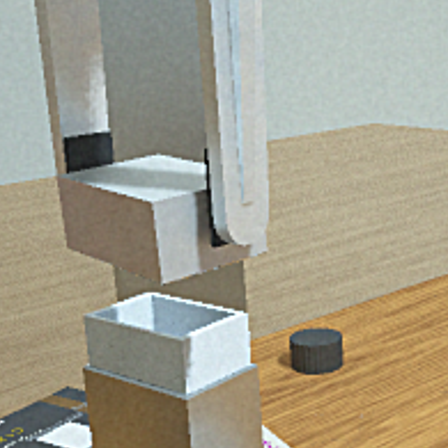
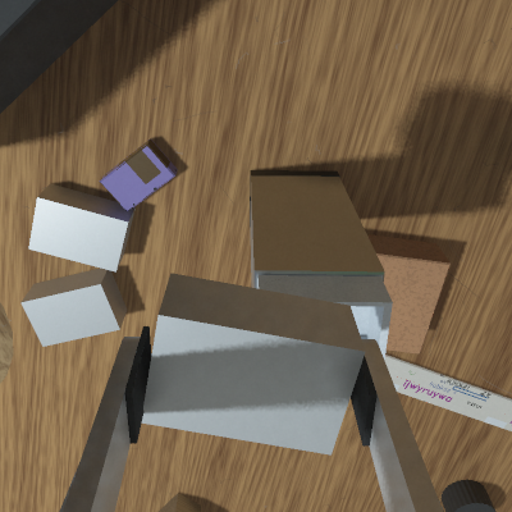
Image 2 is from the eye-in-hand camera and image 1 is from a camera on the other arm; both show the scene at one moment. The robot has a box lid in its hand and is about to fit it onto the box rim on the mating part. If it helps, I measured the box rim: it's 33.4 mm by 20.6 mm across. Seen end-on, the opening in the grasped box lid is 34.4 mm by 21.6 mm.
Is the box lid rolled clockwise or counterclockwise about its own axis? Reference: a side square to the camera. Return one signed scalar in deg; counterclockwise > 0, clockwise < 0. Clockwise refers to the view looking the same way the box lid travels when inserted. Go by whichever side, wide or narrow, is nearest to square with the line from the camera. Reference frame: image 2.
-11
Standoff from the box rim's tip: 21.6 mm
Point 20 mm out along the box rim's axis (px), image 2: (335, 390)
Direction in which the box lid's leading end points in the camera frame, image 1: [0.06, 0.96, 0.29]
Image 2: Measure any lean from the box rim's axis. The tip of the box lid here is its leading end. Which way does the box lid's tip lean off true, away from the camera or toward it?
Away
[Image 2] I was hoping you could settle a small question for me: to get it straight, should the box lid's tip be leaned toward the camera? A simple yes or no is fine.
Yes
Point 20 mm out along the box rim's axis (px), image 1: (156, 231)
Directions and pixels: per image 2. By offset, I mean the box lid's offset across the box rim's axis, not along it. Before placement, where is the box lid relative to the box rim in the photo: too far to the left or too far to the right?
It's too far to the left.
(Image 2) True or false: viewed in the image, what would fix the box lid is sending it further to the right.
True
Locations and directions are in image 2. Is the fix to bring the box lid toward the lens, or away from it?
Away from the lens, 18.0 mm.
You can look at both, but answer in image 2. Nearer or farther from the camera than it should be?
nearer
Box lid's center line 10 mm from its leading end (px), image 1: (158, 203)
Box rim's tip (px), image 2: (323, 335)
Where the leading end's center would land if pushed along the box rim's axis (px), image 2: (248, 283)
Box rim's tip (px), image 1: (164, 314)
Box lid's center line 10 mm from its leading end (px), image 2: (249, 368)
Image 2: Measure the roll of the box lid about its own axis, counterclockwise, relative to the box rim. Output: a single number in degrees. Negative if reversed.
-10
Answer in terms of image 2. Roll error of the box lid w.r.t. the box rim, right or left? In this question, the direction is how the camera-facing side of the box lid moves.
Right
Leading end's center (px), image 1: (164, 250)
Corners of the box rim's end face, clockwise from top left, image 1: (83, 315), (149, 292), (247, 313), (181, 340)
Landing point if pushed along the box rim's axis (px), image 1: (174, 350)
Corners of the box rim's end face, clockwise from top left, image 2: (259, 300), (392, 302), (383, 368), (257, 366)
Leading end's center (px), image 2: (249, 338)
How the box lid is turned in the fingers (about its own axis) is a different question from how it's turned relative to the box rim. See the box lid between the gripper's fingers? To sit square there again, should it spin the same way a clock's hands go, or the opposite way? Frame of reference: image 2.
It should spin the opposite way to a clock's hands, by 10°.
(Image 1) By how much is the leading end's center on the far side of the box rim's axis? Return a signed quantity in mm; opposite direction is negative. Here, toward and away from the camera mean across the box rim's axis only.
-24.7
